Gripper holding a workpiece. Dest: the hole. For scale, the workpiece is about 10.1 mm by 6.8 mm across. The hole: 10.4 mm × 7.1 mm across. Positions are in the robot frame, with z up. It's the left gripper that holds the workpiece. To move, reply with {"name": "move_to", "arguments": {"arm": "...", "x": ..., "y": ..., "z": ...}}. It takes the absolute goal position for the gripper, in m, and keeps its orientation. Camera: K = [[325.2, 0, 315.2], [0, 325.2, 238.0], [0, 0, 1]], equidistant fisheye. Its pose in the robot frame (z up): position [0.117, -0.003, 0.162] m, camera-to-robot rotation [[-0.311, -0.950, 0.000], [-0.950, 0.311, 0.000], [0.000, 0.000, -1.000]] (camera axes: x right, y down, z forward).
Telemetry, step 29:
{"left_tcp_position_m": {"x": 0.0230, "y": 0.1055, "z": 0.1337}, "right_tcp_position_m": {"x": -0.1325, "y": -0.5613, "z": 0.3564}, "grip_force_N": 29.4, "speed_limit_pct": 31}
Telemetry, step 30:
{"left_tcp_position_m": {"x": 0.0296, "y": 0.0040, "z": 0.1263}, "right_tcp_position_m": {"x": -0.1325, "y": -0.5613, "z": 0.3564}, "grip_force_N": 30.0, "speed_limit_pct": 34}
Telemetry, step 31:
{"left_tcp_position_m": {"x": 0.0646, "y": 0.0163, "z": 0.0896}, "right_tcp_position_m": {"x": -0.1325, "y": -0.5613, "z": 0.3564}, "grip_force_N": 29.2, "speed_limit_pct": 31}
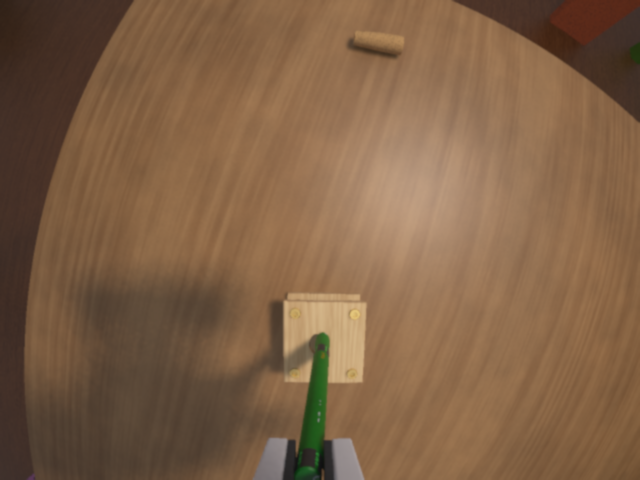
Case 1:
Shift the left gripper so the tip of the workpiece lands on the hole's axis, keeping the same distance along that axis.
{"name": "move_to", "arguments": {"arm": "left", "x": 0.0641, "y": 0.0196, "z": 0.0896}}
